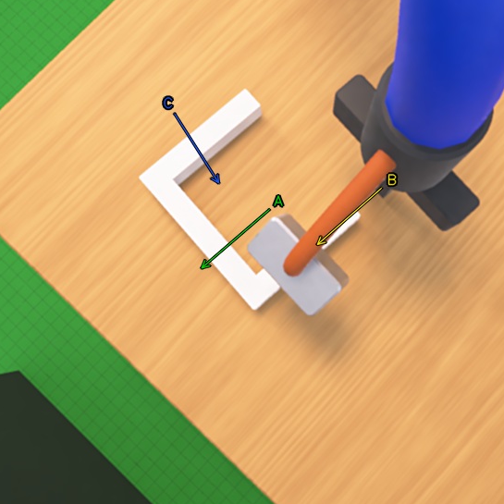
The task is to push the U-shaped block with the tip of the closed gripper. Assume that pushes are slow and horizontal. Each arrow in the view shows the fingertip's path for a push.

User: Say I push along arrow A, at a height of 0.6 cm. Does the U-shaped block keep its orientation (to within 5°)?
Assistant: No
